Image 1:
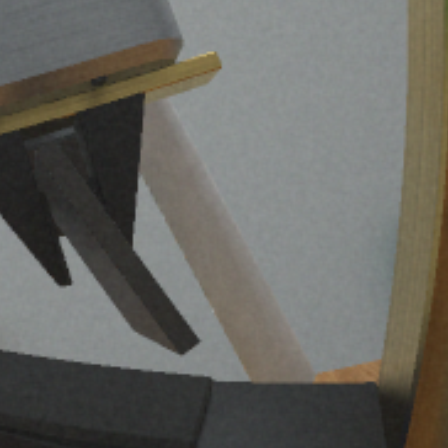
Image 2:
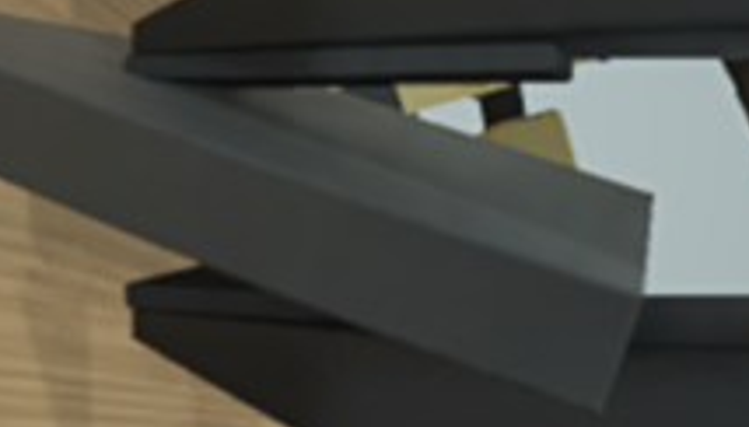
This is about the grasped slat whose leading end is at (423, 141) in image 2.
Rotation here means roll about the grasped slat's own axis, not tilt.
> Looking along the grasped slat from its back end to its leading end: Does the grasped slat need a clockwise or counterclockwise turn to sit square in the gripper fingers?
counterclockwise
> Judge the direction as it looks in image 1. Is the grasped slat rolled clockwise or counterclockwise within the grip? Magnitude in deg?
counterclockwise, 18°
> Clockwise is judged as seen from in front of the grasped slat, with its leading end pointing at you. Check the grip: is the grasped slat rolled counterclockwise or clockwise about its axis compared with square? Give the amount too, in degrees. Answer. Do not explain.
counterclockwise, 18°
